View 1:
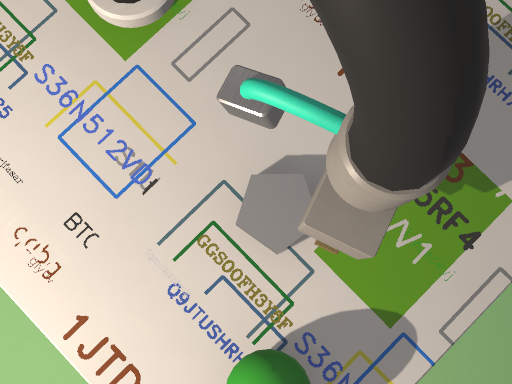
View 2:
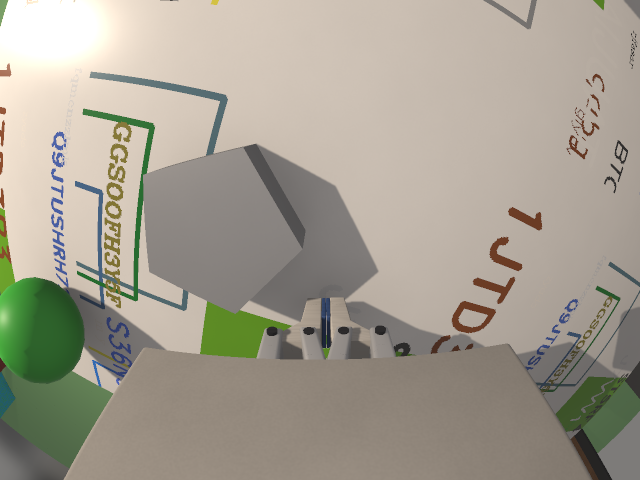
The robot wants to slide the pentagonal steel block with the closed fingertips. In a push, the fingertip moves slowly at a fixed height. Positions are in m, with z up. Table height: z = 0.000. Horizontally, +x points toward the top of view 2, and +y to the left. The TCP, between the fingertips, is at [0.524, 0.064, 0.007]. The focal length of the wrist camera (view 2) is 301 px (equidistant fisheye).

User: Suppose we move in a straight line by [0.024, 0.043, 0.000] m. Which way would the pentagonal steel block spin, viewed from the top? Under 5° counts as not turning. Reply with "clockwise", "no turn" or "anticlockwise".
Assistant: clockwise

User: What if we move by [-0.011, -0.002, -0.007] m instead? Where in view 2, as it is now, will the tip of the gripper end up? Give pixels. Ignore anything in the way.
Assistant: [329, 322]

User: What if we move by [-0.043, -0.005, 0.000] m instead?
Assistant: [333, 371]
